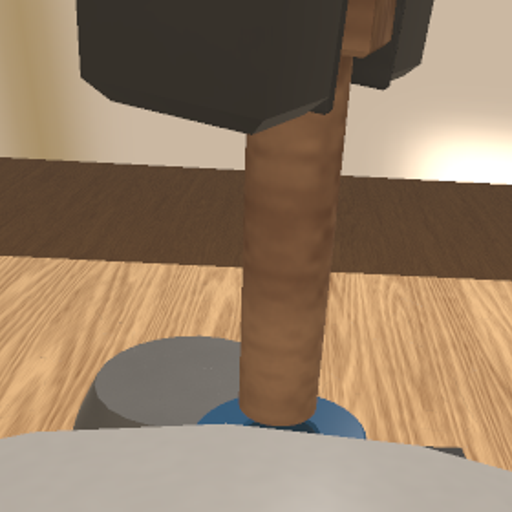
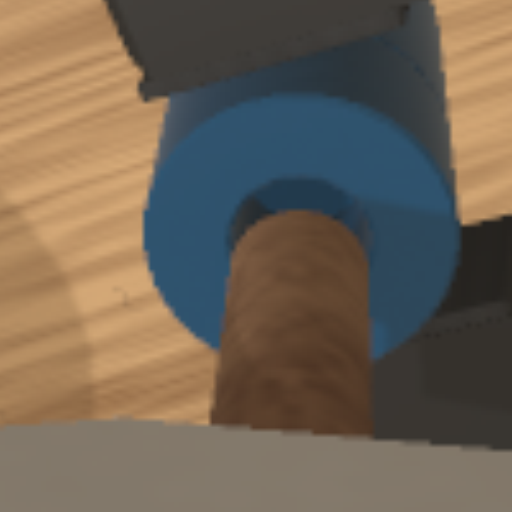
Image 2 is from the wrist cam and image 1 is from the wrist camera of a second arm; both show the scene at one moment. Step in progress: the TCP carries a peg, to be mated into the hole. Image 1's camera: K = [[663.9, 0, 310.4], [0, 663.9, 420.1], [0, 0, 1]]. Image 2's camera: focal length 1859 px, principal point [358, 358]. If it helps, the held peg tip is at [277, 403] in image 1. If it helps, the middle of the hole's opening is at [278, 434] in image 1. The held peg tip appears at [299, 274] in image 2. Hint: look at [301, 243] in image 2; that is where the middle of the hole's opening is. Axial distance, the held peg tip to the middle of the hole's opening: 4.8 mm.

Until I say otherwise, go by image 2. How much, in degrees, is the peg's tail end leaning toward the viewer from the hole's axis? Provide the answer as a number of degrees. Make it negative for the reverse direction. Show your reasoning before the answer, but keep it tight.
Tip at [299, 274]
20 mm back along its center line: [292, 409]
If it were straight, that would be at [291, 431]
The difference has a component of 21.5 px toward the viewer
At about 13.4 px/mm, that's 21.5 / 13.4 = 1.6 mm
Its tail end leans asin(1.6 / 20) = 5° that way, so its tip points away from the viewer
Answer: 5
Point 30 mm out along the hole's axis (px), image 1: [273, 203]
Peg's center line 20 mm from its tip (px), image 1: [287, 253]
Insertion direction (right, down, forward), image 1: [-0.01, 0.84, 0.54]
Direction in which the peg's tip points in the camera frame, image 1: [-0.08, 0.82, 0.56]
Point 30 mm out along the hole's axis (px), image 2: [290, 480]
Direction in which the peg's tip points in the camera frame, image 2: [-0.01, -0.46, 0.89]
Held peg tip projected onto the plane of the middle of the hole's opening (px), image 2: [301, 242]
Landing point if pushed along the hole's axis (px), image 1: [278, 434]
